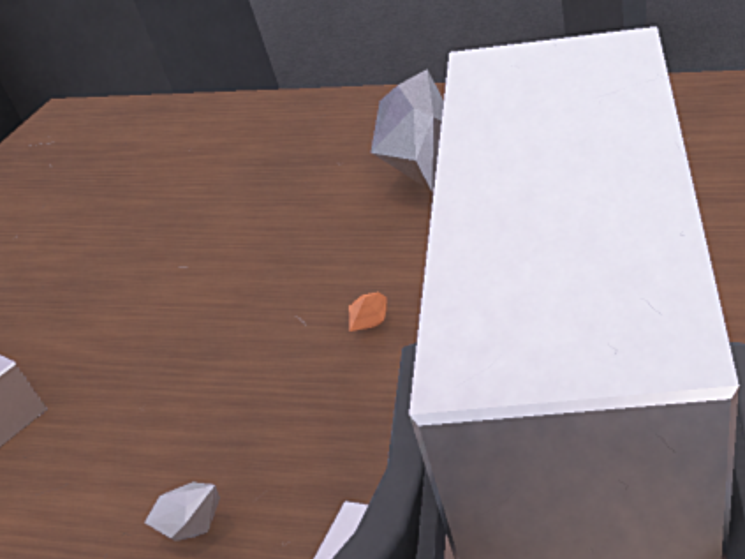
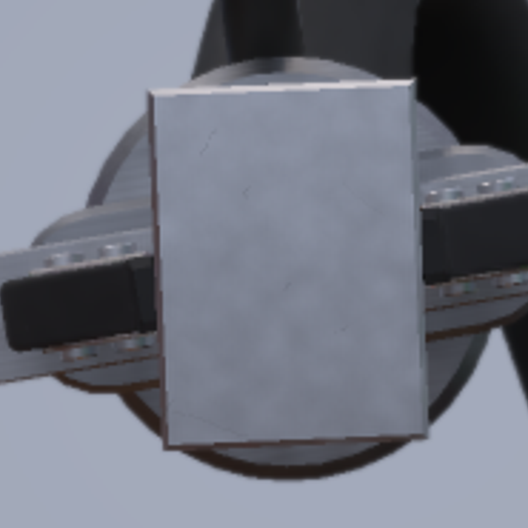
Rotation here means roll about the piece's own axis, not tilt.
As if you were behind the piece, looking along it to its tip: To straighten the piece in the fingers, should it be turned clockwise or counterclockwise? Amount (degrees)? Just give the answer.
clockwise, 7.2 degrees
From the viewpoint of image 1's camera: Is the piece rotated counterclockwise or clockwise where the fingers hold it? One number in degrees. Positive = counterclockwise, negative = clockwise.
7.2
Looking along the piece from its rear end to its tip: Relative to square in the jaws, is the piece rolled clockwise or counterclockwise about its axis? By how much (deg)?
counterclockwise, 7.2 degrees
